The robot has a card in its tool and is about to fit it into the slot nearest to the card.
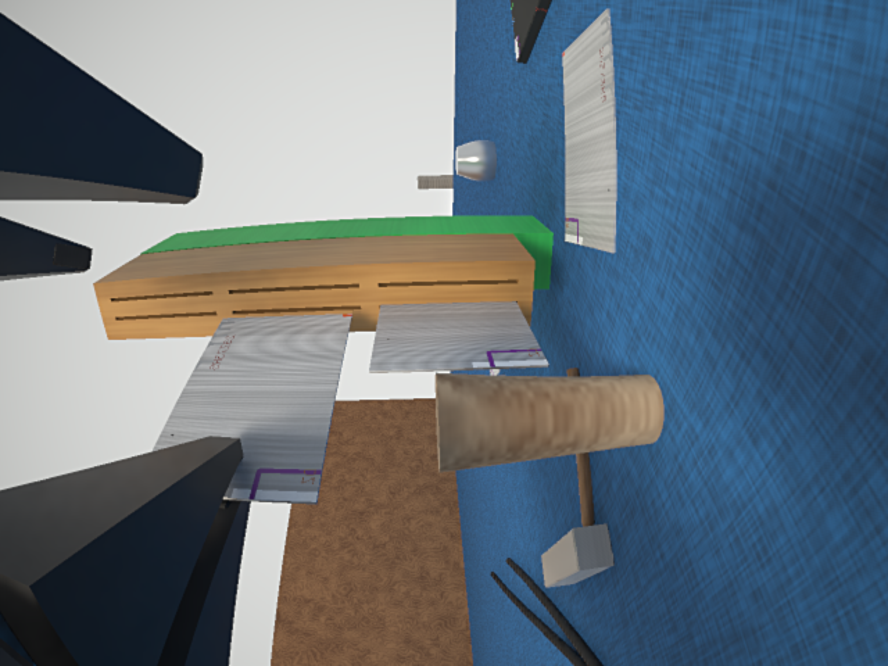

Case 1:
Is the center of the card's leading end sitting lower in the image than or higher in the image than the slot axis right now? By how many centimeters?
0.0 cm
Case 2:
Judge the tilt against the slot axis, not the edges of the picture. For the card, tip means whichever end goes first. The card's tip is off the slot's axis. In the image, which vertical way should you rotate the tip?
Down
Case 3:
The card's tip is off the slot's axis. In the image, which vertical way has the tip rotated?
Up
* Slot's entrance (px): (294, 310)
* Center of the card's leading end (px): (285, 316)
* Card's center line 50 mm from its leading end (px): (250, 404)
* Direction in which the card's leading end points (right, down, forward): [-0.05, -0.57, 0.82]
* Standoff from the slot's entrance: 0.6 cm
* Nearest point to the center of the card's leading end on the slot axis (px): (290, 316)
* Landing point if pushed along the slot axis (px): (289, 310)
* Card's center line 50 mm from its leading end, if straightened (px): (245, 382)
